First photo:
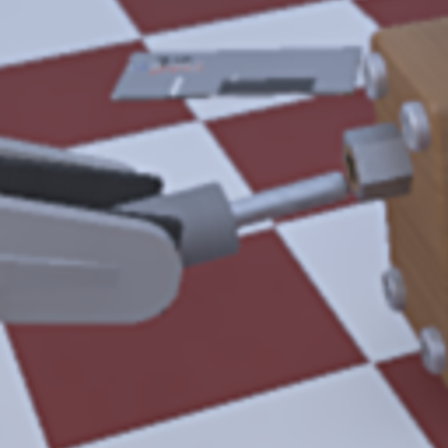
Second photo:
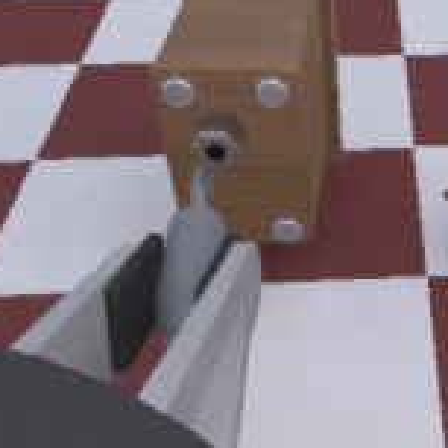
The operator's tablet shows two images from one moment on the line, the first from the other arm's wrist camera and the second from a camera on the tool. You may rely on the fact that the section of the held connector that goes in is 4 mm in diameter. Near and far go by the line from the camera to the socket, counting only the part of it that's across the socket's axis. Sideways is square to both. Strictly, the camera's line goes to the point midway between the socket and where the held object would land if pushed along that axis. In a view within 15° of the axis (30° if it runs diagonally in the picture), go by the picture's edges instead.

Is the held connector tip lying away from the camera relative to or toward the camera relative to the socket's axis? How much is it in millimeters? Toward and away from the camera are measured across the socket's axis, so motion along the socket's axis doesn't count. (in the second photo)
4.3 mm away
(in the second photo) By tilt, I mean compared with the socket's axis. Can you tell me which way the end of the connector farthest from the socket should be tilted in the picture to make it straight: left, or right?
Left
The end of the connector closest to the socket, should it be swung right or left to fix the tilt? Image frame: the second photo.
It should be swung right.
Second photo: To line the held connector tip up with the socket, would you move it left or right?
right
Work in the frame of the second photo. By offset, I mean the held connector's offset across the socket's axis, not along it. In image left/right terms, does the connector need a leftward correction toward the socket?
No
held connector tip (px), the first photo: (345, 184)
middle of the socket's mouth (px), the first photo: (351, 168)
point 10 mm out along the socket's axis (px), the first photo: (282, 182)
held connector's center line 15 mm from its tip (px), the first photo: (246, 211)
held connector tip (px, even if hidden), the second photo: (205, 169)
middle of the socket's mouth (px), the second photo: (215, 152)
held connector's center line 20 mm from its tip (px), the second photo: (196, 236)
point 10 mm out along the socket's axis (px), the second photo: (206, 184)
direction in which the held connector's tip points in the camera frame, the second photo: [-0.12, -0.59, 0.80]
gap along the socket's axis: 0.5 mm
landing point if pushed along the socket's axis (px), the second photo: (205, 167)
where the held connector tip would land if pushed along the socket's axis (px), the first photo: (349, 184)
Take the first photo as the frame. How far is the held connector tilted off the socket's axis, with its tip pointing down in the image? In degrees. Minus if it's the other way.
-3.2
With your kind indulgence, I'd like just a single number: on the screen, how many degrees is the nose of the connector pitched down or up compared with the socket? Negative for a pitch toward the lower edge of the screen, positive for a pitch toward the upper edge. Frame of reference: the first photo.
+3.2°
